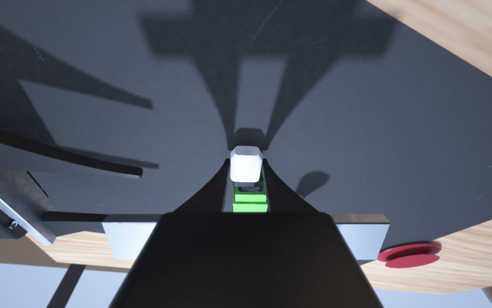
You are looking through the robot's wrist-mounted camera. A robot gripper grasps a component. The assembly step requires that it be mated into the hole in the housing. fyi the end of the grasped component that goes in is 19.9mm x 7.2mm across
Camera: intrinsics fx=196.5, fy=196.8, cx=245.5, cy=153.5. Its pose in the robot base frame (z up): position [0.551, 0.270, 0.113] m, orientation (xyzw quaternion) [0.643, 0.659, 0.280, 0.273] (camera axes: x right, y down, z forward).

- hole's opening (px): (250, 187)
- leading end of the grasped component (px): (244, 183)
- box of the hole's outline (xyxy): [239, 183, 262, 191]
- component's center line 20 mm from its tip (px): (245, 169)
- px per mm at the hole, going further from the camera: 0.9
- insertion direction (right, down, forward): [-0.02, 0.69, 0.72]
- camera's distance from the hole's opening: 17.6 cm
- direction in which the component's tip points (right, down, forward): [-0.06, 0.69, 0.72]
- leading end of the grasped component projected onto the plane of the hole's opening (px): (244, 185)
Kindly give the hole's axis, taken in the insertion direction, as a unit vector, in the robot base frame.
[1.00, 0.00, 0.00]
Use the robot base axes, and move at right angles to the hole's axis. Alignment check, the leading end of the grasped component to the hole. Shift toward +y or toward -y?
+y
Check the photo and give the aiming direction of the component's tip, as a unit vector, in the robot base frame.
[1.00, -0.03, 0.00]
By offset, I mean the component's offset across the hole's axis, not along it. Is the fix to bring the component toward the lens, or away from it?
Toward the lens, 2 mm.
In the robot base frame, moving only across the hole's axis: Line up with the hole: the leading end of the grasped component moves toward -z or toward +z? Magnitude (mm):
2 mm +z
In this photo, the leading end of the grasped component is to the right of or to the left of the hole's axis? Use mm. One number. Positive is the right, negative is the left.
-6
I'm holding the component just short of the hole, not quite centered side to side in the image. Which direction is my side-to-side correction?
Rightward.
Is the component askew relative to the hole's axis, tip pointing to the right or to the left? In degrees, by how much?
2° left
